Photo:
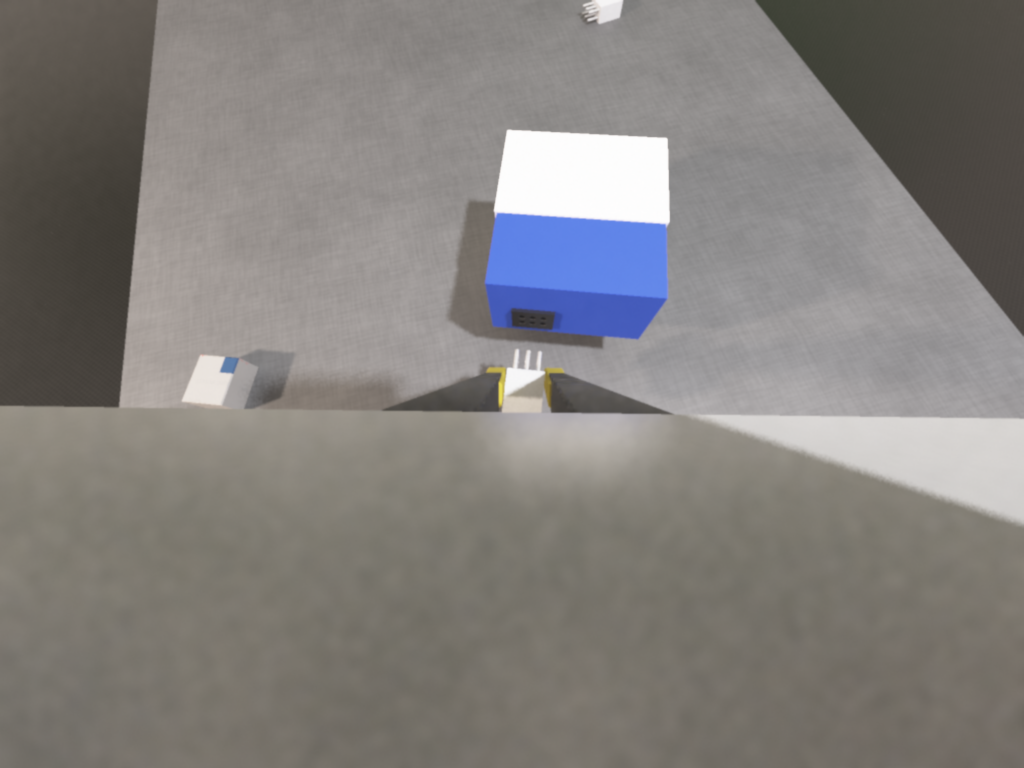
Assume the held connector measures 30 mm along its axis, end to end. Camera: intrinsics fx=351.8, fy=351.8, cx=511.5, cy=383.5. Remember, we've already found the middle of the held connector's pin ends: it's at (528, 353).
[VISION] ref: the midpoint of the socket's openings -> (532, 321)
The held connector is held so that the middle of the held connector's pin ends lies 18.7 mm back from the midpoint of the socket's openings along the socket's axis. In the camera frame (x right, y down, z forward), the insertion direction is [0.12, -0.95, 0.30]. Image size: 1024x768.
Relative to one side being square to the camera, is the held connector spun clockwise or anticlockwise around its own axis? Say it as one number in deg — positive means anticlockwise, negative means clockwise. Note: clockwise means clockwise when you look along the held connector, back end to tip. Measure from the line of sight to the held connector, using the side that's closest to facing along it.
2

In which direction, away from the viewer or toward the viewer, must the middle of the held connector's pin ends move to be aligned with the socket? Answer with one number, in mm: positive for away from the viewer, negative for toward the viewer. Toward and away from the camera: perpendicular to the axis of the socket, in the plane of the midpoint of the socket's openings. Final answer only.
4.0

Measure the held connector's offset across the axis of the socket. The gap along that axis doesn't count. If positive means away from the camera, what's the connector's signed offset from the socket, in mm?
-4.0 mm
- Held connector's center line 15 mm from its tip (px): (525, 384)
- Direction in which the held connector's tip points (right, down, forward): [0.12, -0.95, 0.30]
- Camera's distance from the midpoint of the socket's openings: 17.2 cm
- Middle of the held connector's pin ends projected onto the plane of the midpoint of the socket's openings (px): (532, 316)
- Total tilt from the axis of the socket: 0°
